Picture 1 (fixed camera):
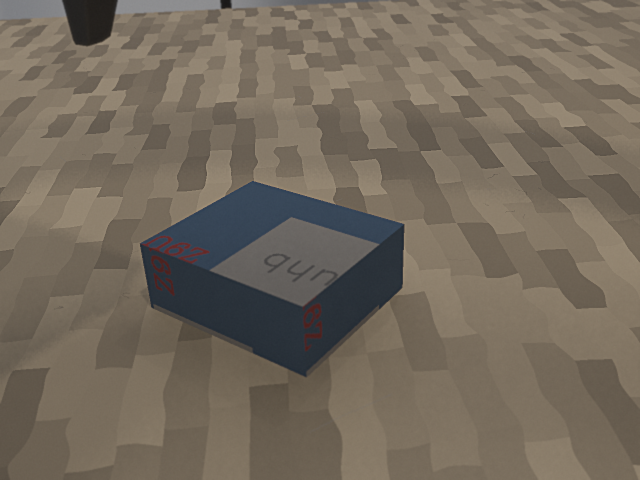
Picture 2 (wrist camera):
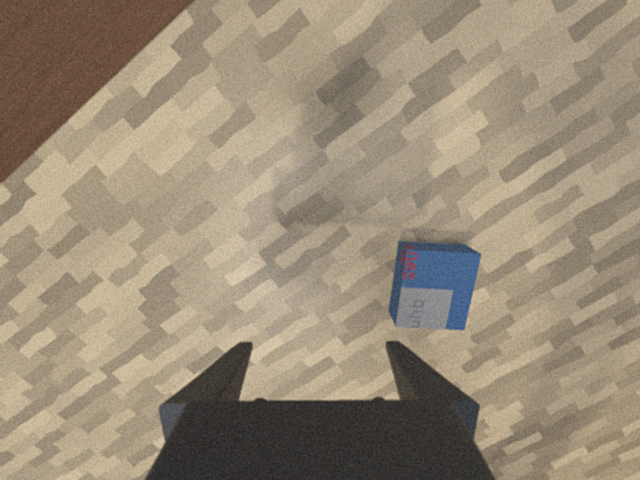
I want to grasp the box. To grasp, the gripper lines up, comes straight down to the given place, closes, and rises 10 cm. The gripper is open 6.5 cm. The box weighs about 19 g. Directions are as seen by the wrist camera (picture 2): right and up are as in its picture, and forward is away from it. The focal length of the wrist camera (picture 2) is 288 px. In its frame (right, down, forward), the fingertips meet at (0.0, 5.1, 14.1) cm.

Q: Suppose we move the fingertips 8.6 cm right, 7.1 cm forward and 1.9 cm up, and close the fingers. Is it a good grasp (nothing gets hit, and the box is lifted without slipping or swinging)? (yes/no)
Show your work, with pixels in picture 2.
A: Open fingertips: (392, 284) and (480, 284)
Their height above the table: 1.9 cm
Way in: clear.
The fingers overlap it by 0.5 cm from their tips.
Width at the pads: 5.2 cm
Once gripped, the pads press on it head-on.
Weight: about 19 g
Center of mass: (430, 285), 0.4 cm horizontally from the middle of where it's gripped
The pads can hold that.
Answer: yes

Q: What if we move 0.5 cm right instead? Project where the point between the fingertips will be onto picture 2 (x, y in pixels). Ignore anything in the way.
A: (329, 344)

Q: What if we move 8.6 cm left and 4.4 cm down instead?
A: (144, 433)

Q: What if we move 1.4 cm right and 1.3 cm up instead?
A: (347, 317)

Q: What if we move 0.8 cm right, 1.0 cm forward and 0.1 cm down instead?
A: (335, 339)

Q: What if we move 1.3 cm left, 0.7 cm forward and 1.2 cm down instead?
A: (294, 363)

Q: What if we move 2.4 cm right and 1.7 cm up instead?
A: (367, 310)

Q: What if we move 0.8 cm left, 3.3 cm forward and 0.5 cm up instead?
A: (306, 316)

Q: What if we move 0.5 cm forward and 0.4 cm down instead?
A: (319, 349)
